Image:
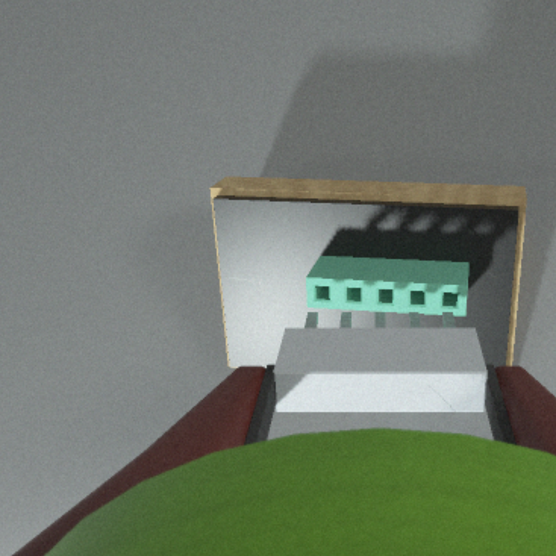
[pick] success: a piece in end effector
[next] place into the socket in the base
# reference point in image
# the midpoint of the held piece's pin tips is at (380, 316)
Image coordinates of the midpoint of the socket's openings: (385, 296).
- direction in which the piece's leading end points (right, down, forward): [0.00, -0.45, 0.89]
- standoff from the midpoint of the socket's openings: 9 mm
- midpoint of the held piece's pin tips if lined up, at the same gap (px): (380, 311)
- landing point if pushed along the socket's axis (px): (385, 301)
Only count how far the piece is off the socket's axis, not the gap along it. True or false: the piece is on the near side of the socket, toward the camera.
False
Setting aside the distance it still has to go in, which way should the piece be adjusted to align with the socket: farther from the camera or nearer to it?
Nearer
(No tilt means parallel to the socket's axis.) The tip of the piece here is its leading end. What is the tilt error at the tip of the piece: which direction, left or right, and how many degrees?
Left, 7.7°
